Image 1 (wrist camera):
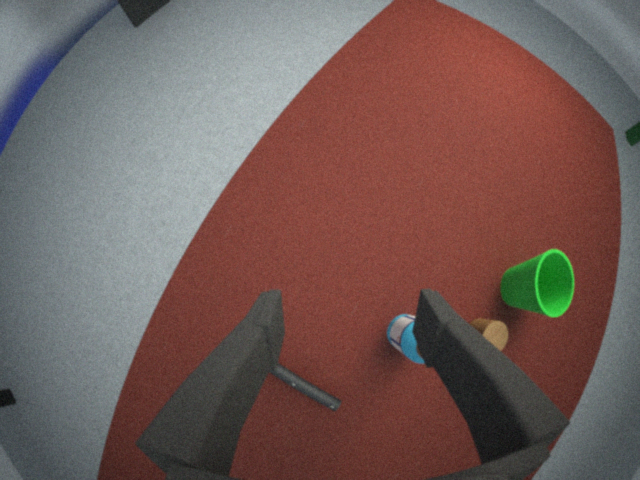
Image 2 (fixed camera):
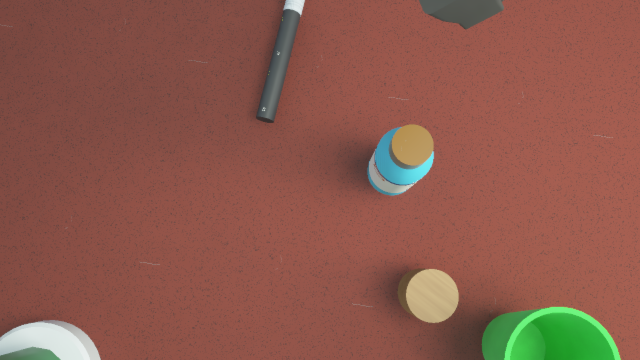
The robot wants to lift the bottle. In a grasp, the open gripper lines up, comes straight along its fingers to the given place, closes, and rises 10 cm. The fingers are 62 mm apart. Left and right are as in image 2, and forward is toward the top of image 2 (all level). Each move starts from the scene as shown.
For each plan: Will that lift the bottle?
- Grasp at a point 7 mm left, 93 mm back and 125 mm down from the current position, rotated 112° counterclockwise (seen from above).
Yes
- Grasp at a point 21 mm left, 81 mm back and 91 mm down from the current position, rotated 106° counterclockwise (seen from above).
Yes
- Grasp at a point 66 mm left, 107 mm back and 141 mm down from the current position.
No
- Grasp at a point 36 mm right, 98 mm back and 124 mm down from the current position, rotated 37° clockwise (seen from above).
No
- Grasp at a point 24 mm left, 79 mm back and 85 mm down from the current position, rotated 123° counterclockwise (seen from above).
Yes
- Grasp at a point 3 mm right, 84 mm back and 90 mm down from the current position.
Yes
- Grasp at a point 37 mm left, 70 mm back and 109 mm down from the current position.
No
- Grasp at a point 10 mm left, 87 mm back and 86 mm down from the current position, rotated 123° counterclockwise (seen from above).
Yes
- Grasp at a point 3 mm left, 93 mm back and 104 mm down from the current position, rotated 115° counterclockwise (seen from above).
Yes
